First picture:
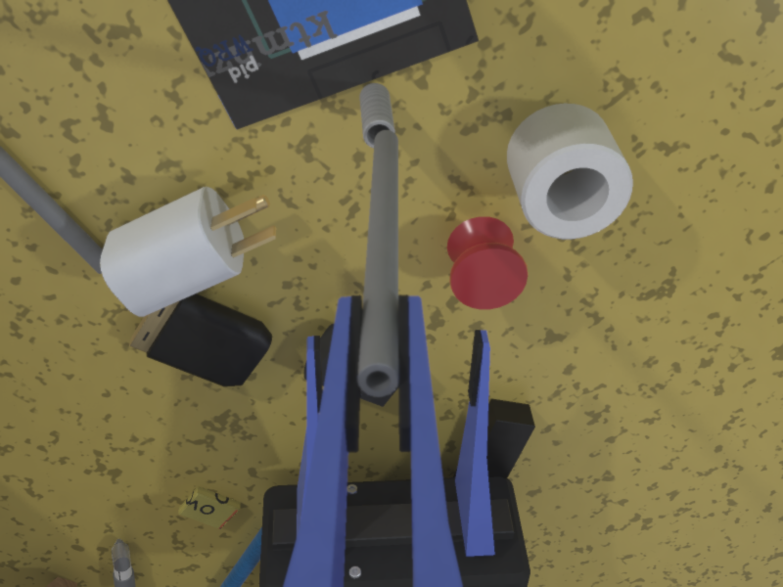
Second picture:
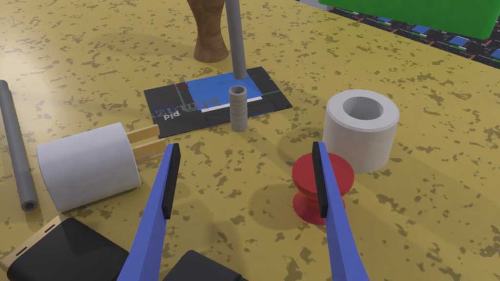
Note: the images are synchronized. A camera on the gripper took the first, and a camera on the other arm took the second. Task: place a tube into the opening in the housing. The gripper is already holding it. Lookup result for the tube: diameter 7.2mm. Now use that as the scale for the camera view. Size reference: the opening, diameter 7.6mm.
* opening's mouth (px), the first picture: [379, 135]
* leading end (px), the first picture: [386, 141]
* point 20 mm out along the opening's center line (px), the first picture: [383, 168]
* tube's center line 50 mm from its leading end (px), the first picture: [384, 207]
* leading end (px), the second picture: [240, 77]
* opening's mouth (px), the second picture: [237, 89]
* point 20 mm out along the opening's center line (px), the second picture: [236, 58]
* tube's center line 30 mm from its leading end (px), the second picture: [234, 23]
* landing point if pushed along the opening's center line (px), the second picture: [240, 88]
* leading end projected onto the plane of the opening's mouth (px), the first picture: [384, 130]
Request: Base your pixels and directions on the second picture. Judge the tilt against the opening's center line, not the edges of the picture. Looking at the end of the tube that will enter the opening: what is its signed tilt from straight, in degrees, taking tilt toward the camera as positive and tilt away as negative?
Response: 10°
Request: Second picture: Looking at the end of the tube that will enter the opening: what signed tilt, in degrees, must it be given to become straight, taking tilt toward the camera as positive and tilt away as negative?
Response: -10°
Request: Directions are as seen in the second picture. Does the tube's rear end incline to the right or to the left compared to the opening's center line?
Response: left
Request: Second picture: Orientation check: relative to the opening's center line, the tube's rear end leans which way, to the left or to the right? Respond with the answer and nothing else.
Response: left
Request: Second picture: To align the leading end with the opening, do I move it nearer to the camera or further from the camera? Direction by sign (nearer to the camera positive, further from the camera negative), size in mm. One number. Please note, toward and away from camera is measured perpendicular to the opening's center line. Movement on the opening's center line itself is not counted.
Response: +2
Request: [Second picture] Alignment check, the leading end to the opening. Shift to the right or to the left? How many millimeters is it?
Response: left, 2 mm
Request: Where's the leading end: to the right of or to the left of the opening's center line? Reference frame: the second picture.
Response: right
